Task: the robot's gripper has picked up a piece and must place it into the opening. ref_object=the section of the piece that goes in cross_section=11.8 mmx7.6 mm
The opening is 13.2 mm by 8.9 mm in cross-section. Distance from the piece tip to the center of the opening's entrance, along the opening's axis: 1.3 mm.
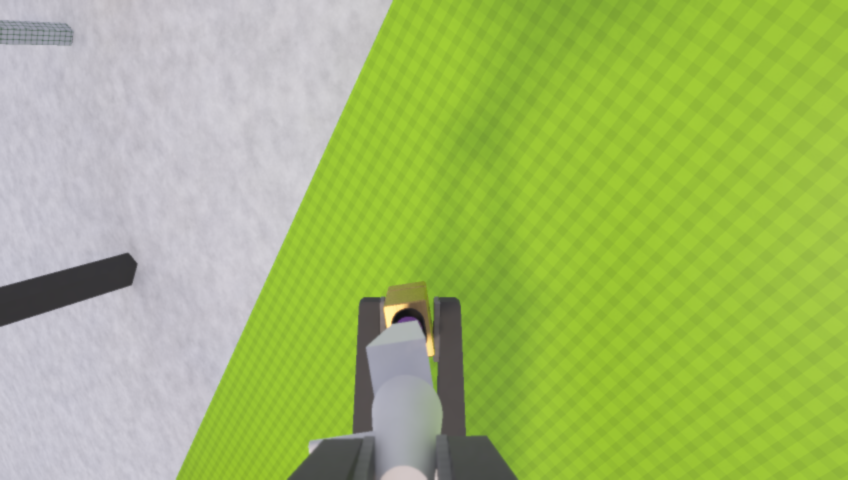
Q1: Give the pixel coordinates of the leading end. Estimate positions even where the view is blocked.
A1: (409,333)

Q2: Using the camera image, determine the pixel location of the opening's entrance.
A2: (409,331)

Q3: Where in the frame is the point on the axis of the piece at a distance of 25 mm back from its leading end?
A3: (409,362)

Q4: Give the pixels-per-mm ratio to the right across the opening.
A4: 3.4

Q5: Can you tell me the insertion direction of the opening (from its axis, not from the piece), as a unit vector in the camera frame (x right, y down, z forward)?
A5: [-0.01, -0.12, 0.99]

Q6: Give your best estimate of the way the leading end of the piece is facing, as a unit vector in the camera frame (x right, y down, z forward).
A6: [-0.01, -0.12, 0.99]

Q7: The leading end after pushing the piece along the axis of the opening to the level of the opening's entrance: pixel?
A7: (410,332)

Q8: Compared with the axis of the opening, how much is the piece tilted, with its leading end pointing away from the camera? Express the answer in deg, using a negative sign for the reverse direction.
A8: 0.1

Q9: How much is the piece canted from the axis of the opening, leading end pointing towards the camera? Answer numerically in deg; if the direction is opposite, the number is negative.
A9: -0.1

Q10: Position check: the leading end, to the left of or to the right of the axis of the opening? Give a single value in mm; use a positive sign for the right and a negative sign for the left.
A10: 0.3

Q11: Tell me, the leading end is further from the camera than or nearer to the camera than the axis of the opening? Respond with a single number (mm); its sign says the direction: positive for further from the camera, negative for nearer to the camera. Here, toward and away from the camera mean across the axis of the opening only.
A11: 0.3

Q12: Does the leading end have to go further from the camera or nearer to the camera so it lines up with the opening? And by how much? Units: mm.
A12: 0.3 mm nearer

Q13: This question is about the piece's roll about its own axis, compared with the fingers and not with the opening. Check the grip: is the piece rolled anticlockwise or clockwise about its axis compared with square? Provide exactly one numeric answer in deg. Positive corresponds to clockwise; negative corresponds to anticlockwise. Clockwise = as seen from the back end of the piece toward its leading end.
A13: -7.7
